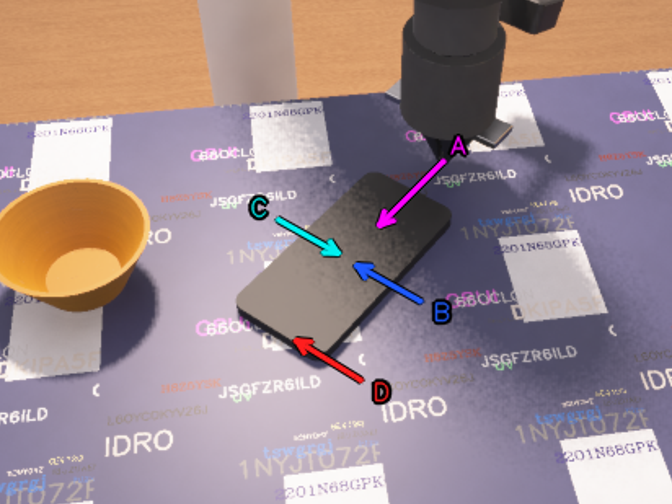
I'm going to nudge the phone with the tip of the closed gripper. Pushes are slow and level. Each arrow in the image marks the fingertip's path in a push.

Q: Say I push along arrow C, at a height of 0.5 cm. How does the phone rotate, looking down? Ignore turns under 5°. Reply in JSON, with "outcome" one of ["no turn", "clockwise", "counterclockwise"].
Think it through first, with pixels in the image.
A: The push goes from (278, 219) to (338, 253).
In the image, it goes mostly right.
The center of mass is at (348, 259).
The push's line passes through the center of mass.
Pushing right, through the center of mass, slides it with almost no turn.
Answer: {"outcome": "no turn"}
